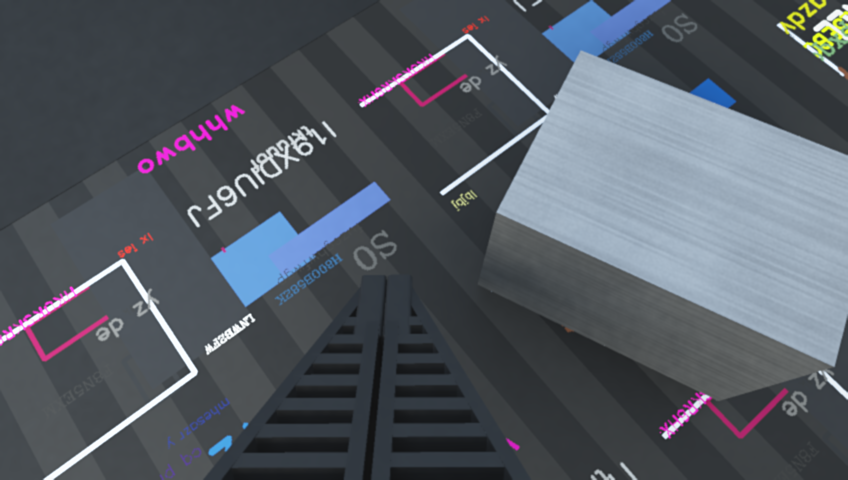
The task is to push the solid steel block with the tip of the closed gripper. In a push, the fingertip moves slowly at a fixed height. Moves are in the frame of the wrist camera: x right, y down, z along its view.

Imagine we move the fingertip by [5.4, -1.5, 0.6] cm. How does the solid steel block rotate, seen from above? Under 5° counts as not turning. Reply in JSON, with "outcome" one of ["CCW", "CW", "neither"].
{"outcome": "CW"}
